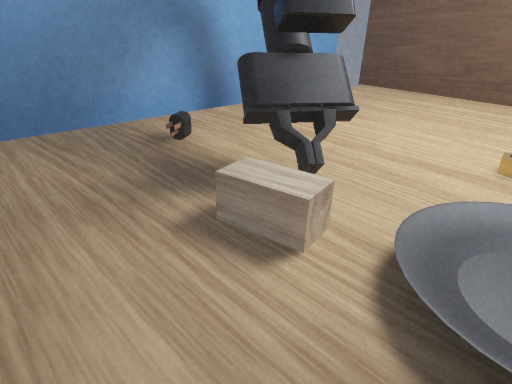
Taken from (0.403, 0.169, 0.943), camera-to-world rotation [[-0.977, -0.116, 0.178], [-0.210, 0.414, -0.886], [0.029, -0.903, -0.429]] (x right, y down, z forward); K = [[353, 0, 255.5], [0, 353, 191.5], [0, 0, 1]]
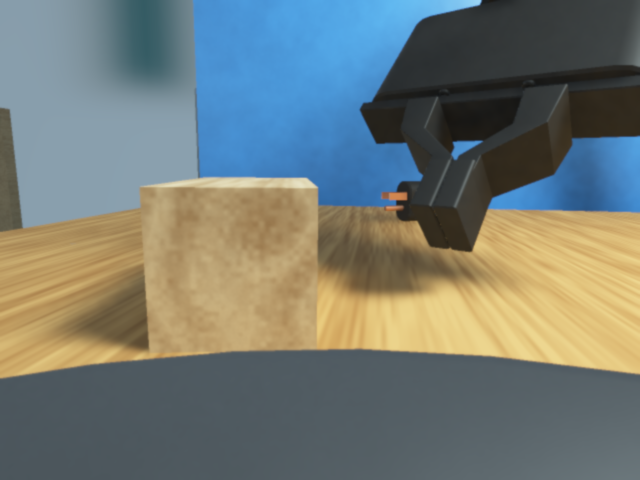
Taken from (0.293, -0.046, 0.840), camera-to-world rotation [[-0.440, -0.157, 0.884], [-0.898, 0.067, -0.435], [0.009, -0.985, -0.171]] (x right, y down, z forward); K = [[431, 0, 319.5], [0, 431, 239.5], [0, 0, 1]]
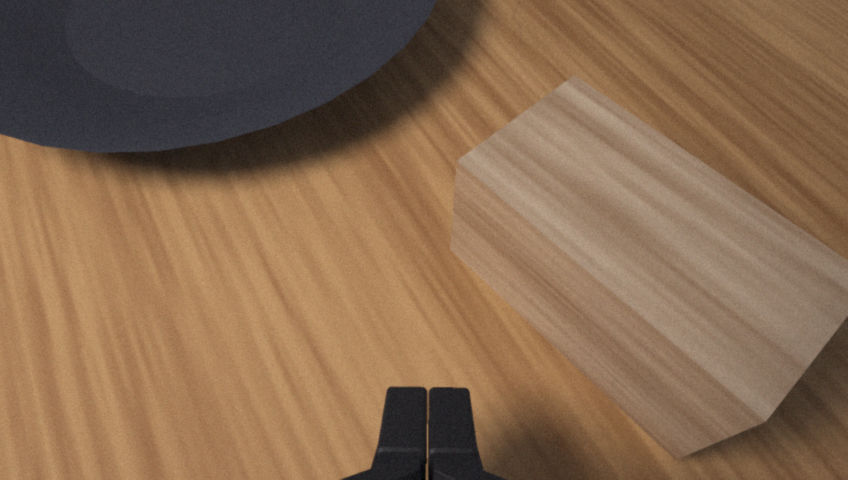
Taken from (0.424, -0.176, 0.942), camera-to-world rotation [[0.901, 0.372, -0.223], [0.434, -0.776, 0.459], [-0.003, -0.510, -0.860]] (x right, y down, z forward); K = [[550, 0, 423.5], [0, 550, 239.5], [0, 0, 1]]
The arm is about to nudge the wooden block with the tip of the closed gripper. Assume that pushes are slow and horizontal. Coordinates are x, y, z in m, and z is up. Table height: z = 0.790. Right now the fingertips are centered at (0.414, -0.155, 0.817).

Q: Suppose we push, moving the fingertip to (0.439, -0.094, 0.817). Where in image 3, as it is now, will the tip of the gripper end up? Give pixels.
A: (617, 263)

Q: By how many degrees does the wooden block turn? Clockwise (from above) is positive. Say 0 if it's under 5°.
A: 0

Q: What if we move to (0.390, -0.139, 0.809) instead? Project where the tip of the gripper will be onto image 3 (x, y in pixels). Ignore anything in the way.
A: (369, 345)

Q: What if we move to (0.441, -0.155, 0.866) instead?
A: (617, 464)
